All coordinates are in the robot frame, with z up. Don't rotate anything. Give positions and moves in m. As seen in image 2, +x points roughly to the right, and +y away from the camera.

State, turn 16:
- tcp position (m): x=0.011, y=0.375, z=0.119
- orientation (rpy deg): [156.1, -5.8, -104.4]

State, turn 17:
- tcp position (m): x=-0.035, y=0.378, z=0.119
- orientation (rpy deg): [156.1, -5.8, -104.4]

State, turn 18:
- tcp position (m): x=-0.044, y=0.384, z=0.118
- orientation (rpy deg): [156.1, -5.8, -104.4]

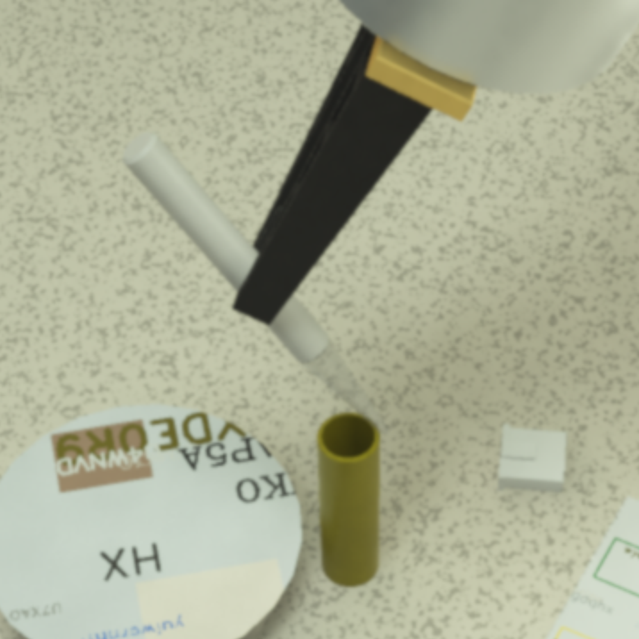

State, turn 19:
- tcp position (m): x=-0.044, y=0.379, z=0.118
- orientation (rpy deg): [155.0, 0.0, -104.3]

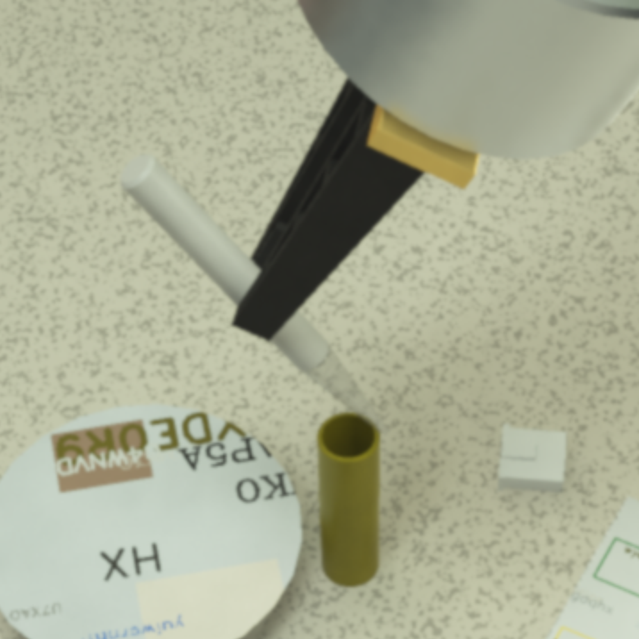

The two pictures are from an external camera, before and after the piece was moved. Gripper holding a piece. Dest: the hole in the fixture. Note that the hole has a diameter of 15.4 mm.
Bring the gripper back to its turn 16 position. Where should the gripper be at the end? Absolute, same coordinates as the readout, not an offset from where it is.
x=0.011, y=0.375, z=0.119
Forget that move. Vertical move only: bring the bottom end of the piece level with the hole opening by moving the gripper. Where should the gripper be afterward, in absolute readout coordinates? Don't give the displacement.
x=-0.044, y=0.379, z=0.115
